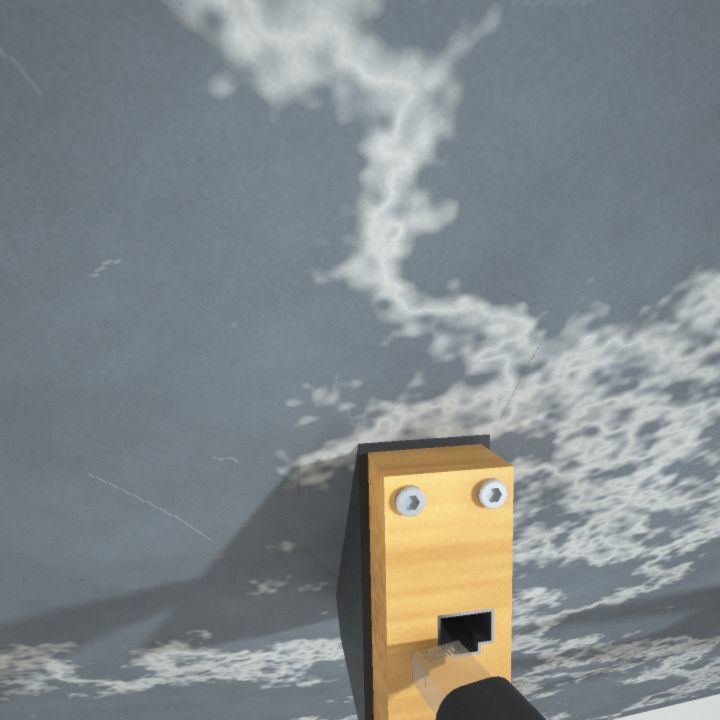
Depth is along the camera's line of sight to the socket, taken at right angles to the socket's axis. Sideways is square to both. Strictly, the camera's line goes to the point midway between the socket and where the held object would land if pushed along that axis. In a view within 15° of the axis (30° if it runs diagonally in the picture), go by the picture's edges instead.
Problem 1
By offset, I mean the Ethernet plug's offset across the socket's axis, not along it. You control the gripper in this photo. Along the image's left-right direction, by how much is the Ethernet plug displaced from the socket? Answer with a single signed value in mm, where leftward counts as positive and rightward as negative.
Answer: +9.4 mm
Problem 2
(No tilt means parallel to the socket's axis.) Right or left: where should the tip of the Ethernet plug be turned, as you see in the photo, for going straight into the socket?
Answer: right
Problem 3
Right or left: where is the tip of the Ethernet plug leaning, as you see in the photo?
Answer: left
